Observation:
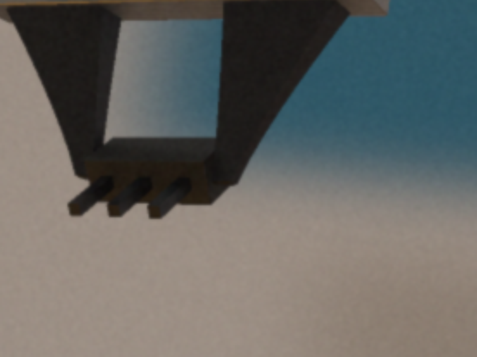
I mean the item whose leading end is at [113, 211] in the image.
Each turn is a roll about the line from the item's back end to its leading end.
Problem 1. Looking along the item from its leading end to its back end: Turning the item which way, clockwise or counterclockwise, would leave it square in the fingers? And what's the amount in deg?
clockwise, 1.7 degrees
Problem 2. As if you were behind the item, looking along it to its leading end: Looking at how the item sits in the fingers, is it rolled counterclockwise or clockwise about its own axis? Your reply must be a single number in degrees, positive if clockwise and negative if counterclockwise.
1.7
